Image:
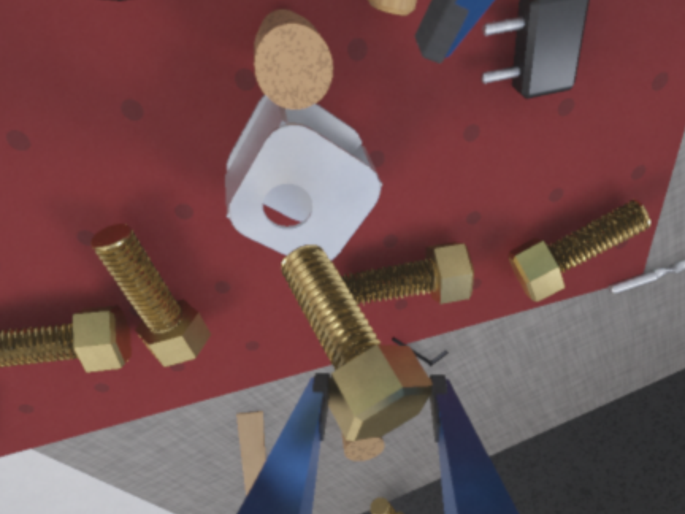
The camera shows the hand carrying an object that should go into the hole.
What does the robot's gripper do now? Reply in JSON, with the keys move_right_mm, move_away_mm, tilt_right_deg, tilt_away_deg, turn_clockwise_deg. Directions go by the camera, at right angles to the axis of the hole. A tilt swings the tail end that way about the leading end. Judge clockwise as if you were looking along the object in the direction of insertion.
{"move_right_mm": -1.6, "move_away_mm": -8.6, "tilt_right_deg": -15, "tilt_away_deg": -16, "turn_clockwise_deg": 0}
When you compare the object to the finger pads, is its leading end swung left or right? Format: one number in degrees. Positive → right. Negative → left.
-28.5
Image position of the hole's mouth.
[287, 207]
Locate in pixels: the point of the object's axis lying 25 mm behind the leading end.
[329, 307]
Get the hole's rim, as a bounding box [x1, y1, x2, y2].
[262, 183, 312, 229]
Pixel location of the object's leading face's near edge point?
[301, 245]
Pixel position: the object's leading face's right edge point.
[323, 252]
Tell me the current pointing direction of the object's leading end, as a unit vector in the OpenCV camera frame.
[-0.46, -0.79, 0.40]
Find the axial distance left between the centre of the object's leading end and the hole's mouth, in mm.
27.6
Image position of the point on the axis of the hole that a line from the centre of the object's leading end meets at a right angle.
[295, 243]
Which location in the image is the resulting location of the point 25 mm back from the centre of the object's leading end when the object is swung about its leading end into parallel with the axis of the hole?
[310, 299]
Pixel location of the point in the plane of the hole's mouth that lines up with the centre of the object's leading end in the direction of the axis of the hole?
[295, 224]
